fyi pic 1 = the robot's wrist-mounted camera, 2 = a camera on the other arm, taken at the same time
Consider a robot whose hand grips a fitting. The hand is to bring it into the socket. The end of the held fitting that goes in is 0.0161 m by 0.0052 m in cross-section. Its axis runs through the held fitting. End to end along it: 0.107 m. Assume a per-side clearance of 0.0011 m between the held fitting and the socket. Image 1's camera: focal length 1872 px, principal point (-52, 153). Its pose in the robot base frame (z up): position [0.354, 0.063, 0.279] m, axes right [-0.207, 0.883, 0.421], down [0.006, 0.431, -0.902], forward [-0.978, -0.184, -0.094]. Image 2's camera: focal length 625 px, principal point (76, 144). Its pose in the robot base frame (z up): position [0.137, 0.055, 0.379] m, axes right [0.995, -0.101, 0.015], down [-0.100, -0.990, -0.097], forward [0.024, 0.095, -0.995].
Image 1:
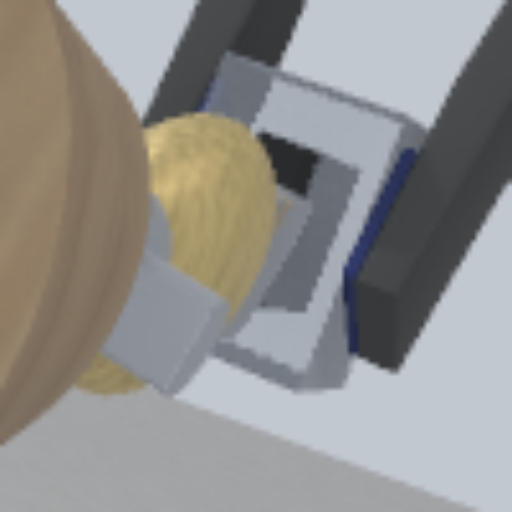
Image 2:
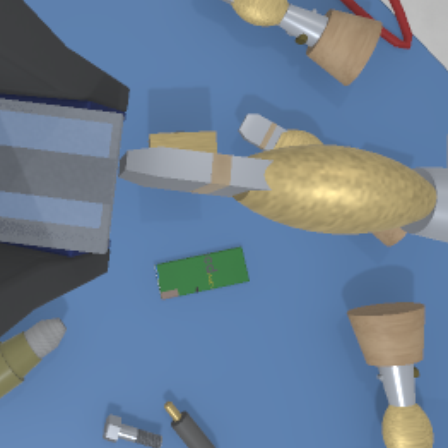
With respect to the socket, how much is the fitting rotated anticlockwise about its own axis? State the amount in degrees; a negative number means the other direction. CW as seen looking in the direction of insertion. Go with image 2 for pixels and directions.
-9

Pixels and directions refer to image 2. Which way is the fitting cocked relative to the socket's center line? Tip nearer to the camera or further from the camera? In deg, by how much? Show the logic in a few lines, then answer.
Tip at (122, 164)
50 mm back along its center line: (387, 197)
If it were straight, that would be at (393, 197)
The difference has a component of 5.4 px further from the camera
At about 2.73 px/mm, that's 5.4 / 2.73 = 2.0 mm
Its back end leans asin(2.0 / 50) = 2° that way, so its tip points nearer to the camera
So: Nearer, 2 degrees

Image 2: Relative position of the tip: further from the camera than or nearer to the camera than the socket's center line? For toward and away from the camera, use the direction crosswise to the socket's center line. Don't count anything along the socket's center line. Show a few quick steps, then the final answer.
Image 2: tip at (122, 164), socket at (110, 179)
Image 1: tip at (267, 258), socket at (260, 218)
Let g be the gap along the axis, d the offset away from image 2's camera, and s the offset downward in image 2
s ≈ -3.0 mm
In image 2 it looks 1.9 mm out along the axis: 1.0 g - 0.06 d = 1.9
In image 1 it looks 4.0 mm across the axis (down is positive): 0.99 d - 0.14 s = 4.0
Solving: g = 2.1 mm, d = 3.6 mm
So: Further
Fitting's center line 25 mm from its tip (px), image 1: (201, 256)
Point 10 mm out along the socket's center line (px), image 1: (237, 212)
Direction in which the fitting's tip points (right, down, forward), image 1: [0.41, 0.06, 0.91]
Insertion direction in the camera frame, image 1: [0.40, 0.09, 0.91]
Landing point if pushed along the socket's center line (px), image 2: (111, 162)
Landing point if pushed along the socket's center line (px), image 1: (272, 259)
